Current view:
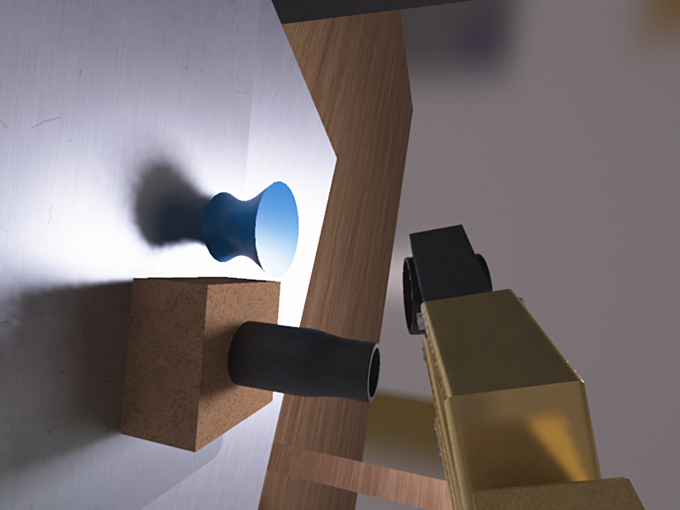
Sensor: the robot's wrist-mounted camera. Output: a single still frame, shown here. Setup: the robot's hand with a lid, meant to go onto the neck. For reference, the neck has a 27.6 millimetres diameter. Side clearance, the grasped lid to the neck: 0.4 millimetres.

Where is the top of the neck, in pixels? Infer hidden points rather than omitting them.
(374, 372)
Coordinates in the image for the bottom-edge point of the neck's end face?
(371, 401)
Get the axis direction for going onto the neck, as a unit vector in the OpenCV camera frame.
[-0.95, -0.06, 0.30]
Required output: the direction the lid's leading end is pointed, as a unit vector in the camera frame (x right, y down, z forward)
[-1.00, 0.05, 0.04]
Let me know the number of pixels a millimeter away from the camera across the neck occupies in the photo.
0.5
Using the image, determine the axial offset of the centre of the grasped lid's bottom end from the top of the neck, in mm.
15.6 mm
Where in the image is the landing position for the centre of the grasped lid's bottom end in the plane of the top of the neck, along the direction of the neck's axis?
(370, 292)
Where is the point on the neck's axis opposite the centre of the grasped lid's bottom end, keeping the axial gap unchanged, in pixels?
(408, 377)
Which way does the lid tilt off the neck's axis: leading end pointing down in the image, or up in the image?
down
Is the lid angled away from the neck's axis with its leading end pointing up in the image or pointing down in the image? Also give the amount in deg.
down, 9°
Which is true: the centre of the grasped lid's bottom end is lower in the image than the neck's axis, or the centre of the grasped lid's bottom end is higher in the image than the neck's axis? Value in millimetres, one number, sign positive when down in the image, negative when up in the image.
-34.3
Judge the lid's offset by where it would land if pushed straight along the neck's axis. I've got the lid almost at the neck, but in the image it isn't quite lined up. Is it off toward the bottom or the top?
top
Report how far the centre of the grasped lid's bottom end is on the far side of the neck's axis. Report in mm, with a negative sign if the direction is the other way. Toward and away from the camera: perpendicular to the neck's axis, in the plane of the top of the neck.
-26.6
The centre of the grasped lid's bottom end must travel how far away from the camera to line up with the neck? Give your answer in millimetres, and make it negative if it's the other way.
26.6
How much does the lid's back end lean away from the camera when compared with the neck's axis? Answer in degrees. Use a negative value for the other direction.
14
